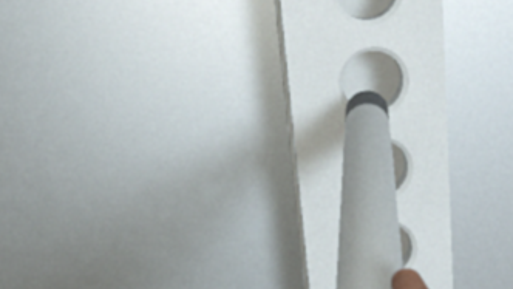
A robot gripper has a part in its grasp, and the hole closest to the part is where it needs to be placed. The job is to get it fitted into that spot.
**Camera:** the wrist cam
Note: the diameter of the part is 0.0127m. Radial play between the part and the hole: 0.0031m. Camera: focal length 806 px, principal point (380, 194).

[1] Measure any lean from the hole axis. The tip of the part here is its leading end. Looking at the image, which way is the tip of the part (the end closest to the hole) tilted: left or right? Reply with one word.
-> right

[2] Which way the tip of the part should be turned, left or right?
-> It should be turned to the left.

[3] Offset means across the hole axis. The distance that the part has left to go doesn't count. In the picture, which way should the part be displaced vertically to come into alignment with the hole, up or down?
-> Up

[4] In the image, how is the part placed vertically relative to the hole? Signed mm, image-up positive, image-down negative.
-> -6.7 mm

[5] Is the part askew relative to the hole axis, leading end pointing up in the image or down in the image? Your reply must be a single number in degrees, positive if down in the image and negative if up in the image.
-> -6

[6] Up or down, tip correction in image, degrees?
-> Down 6°

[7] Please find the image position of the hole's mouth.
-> (374, 82)

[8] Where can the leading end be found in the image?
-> (366, 110)

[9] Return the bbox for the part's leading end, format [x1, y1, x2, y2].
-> [348, 92, 384, 126]

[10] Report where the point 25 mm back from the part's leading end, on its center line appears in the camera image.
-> (367, 140)

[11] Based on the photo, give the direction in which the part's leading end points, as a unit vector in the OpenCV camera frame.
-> [-0.02, -0.43, 0.90]

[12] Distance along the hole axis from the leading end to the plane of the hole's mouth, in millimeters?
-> 6.6 mm

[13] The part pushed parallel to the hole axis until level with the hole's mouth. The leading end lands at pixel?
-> (363, 105)

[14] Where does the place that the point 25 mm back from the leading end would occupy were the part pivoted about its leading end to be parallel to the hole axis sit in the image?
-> (383, 130)
